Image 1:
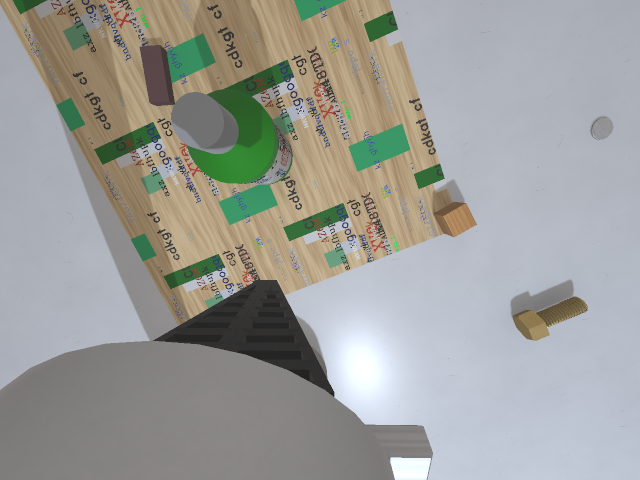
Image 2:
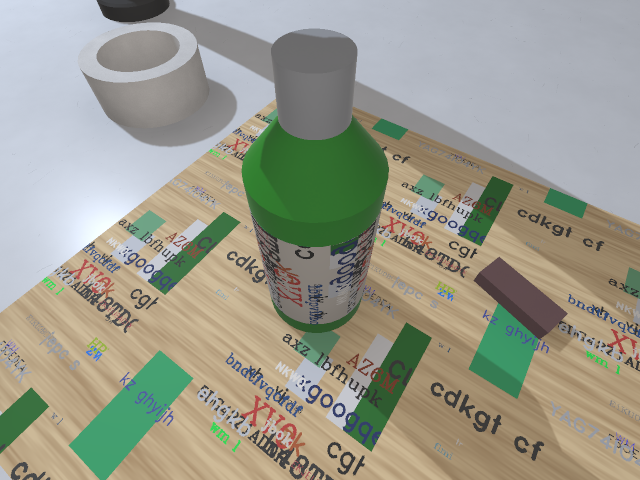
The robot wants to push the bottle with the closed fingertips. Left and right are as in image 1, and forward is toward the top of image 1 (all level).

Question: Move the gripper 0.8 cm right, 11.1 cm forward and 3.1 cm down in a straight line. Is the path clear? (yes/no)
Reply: yes
